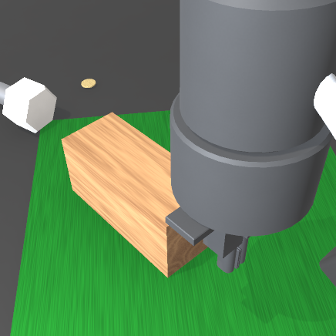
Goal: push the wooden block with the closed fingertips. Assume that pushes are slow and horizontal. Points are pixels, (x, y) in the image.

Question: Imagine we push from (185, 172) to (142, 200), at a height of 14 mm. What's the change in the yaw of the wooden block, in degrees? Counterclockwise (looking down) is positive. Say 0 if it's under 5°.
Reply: 0
